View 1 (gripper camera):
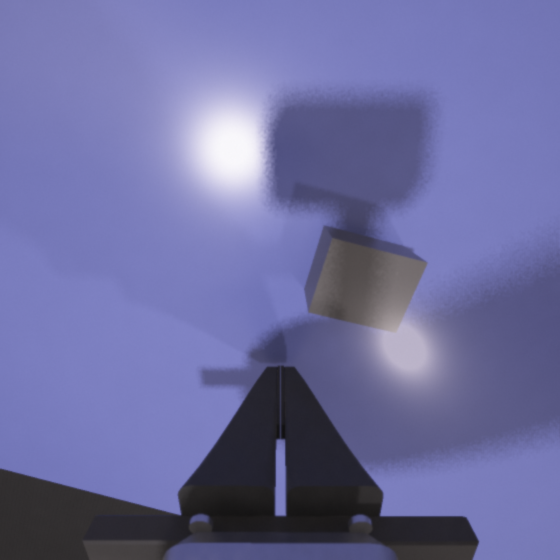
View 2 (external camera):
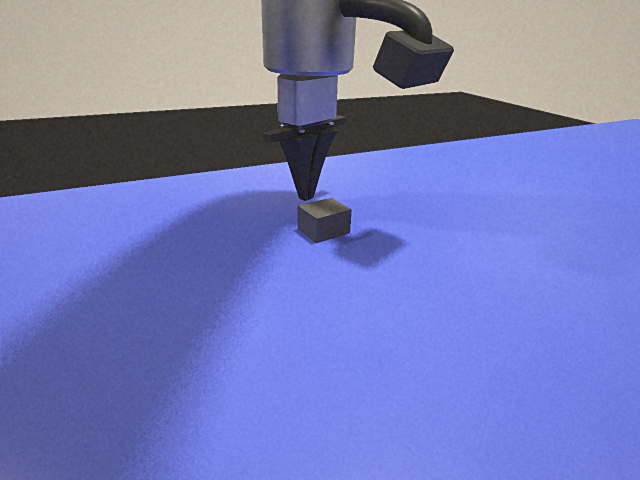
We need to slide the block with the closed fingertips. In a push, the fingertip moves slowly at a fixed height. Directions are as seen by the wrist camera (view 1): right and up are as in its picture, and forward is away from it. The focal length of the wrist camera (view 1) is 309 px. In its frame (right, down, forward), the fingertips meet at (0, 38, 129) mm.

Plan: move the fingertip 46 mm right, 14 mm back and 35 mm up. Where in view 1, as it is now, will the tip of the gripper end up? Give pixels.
(402, 290)

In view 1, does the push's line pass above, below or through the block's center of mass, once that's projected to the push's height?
Below it

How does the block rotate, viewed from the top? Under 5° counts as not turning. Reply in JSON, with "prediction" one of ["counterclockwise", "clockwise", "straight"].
{"prediction": "counterclockwise"}
